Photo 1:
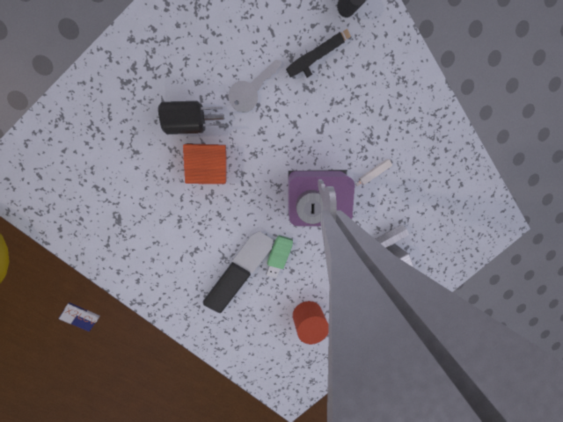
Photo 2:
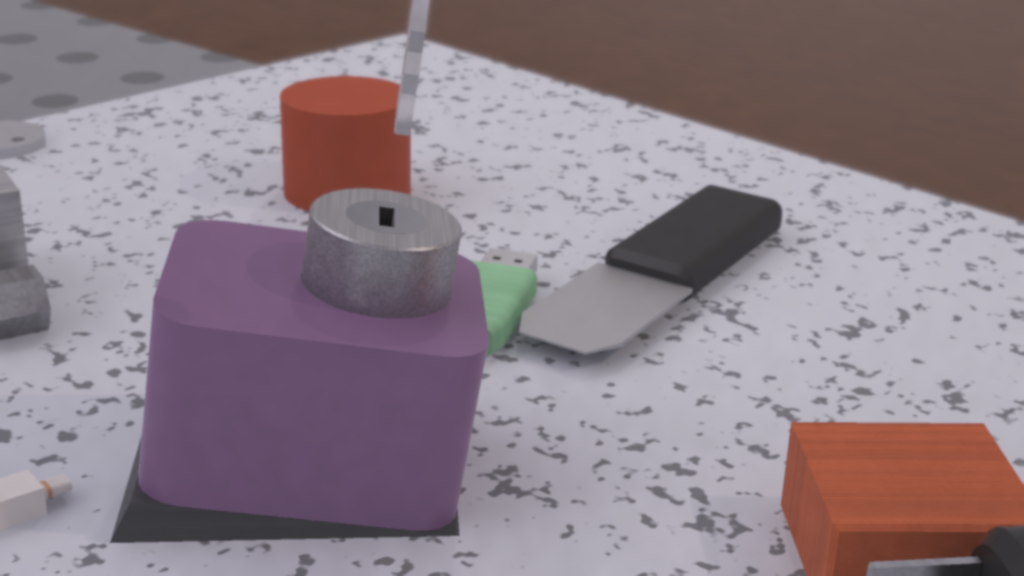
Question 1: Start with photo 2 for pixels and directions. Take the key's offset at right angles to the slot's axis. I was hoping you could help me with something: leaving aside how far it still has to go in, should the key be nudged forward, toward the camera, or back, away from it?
back

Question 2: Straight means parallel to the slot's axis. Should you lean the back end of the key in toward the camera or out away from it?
toward

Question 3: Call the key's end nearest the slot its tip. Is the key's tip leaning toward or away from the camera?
It's leaning toward the camera.
